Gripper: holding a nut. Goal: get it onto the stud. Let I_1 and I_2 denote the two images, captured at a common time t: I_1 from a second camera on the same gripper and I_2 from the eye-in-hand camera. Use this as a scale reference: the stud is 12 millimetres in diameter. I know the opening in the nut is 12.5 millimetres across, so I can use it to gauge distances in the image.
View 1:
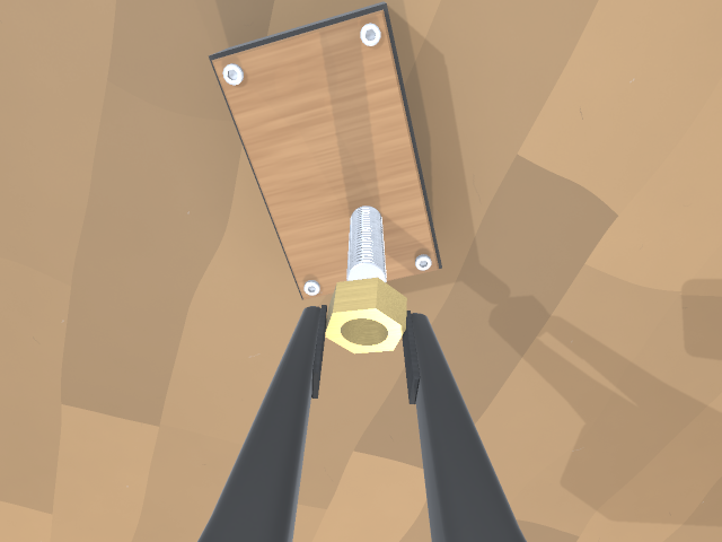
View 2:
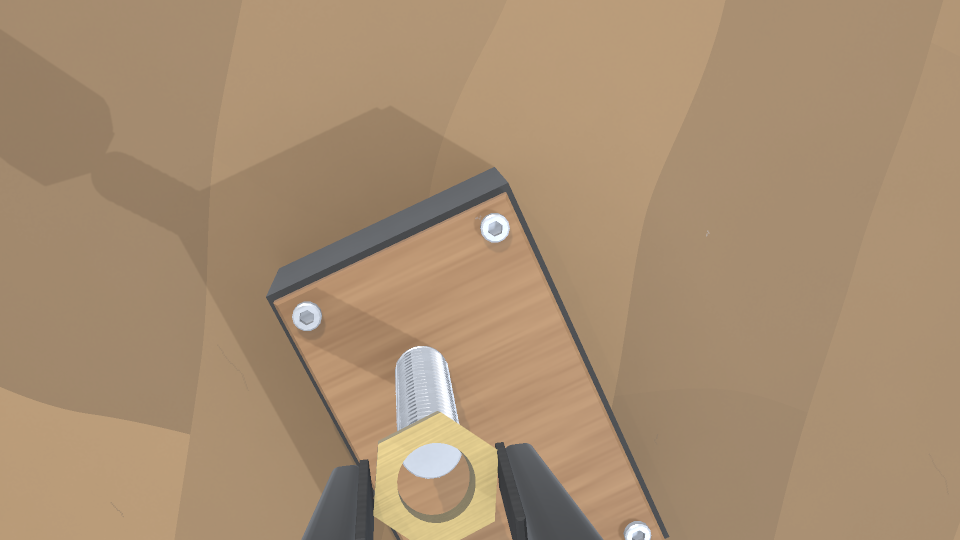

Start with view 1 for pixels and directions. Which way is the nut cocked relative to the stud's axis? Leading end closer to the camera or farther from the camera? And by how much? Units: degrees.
Closer, 19.5°

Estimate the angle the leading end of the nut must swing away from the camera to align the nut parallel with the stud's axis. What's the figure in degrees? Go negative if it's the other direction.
19.5

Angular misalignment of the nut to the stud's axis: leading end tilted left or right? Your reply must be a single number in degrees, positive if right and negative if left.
4.4

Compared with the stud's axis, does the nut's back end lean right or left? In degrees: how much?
Left, 4.4°

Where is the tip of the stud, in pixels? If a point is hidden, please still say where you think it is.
(366, 280)

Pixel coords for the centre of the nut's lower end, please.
(367, 301)

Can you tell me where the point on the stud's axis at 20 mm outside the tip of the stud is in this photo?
(366, 319)

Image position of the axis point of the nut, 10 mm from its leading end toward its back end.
(364, 331)

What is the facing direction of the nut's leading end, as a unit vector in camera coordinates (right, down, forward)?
[0.08, -0.75, 0.65]

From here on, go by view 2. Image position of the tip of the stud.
(430, 449)

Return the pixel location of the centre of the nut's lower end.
(432, 477)

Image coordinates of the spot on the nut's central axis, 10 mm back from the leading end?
(436, 482)

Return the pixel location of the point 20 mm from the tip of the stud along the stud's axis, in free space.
(436, 500)

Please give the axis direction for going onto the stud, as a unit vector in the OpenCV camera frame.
[-0.09, -0.23, 0.97]

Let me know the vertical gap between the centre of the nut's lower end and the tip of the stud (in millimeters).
11.3 mm

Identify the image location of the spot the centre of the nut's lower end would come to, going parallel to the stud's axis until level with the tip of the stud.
(429, 449)

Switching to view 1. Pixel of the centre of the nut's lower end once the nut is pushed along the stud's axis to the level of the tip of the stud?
(367, 280)
